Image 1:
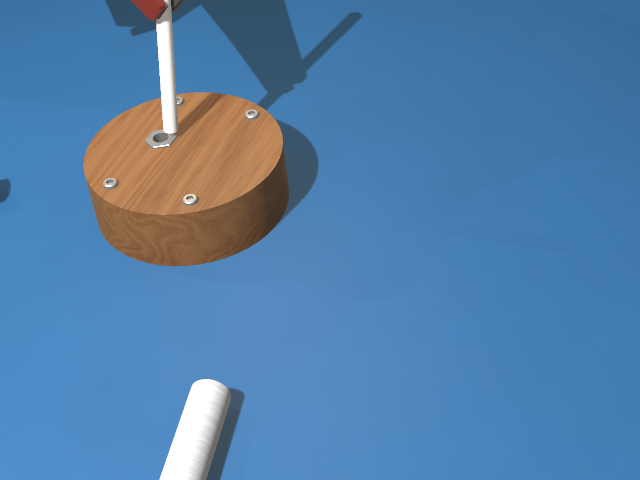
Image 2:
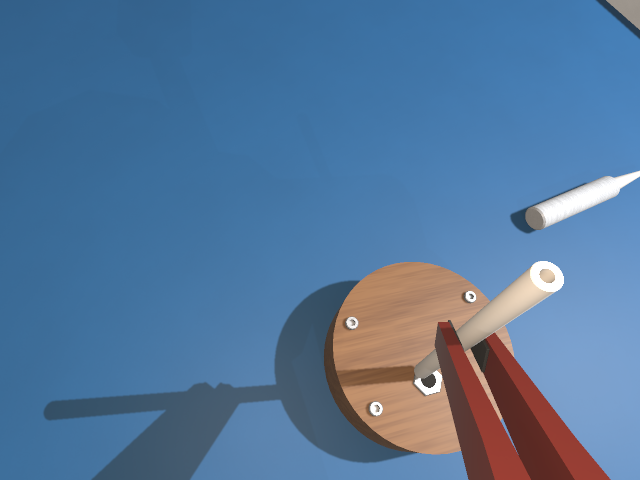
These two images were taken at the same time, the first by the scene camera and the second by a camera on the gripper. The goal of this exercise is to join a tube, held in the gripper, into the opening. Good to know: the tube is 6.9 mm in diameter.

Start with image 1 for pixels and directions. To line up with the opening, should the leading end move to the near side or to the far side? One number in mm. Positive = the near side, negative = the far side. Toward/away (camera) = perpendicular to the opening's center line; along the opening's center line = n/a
0
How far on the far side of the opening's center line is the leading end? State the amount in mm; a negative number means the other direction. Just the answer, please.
0
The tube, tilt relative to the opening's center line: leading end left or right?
left
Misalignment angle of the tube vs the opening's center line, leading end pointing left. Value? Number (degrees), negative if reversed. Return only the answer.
6.6
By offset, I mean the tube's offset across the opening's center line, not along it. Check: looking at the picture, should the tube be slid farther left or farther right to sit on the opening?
Farther left
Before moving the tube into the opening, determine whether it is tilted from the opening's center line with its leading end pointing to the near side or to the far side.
near side
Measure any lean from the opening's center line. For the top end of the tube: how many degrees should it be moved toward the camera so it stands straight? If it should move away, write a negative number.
+4.3°
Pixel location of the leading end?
(170, 129)
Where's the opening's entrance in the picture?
(160, 137)
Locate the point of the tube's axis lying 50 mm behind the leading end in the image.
(164, 30)
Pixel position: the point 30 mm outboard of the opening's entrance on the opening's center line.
(149, 83)
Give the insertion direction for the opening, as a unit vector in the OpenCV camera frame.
[0.08, 0.74, 0.66]
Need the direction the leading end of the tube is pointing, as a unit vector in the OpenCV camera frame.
[-0.02, 0.81, 0.59]
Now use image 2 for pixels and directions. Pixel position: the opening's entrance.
(428, 379)
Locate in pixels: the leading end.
(421, 371)
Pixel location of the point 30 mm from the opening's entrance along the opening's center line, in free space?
(455, 370)
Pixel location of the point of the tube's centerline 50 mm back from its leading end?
(451, 348)
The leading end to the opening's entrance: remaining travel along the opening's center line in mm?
3 mm
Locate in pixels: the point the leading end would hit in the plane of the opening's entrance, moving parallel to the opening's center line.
(419, 371)
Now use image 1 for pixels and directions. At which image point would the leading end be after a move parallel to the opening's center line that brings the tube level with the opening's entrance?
(172, 135)
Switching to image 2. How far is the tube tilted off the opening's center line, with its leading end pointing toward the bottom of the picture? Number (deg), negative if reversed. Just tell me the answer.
3.7
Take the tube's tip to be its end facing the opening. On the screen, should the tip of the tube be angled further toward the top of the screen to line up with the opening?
Yes
